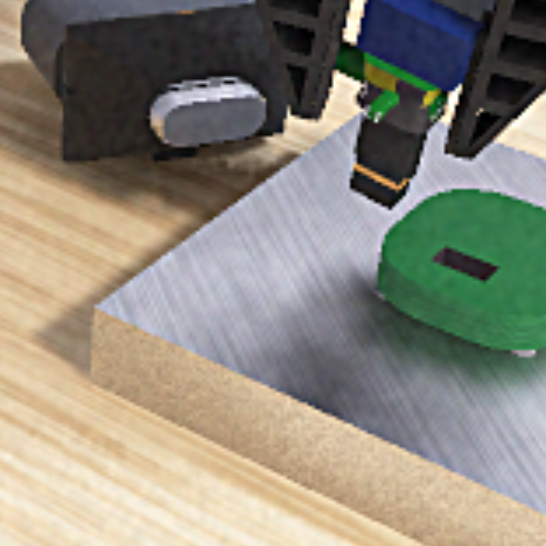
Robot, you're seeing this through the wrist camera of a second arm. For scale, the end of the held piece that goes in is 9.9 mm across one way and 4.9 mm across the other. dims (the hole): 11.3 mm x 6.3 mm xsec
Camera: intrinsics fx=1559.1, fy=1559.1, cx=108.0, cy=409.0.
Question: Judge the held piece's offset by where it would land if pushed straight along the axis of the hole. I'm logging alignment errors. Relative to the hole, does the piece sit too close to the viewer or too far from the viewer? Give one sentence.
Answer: It sits too far from the viewer.
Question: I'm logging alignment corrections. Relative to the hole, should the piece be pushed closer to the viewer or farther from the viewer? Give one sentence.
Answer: It should be pushed closer to the viewer.
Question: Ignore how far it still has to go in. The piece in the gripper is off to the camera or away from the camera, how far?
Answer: Away from the camera, 16.2 mm.
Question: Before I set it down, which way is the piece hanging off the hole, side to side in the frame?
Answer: Left
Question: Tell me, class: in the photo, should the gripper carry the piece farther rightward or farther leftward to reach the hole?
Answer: It should carry it farther rightward.
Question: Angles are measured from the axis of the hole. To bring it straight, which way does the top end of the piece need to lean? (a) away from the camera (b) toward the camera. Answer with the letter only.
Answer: a
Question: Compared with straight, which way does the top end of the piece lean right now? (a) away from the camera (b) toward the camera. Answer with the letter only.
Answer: b
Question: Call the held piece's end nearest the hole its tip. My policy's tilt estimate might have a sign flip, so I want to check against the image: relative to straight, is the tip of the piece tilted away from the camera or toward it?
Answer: The tip is tilted away from the camera.
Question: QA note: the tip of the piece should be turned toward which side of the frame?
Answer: Right
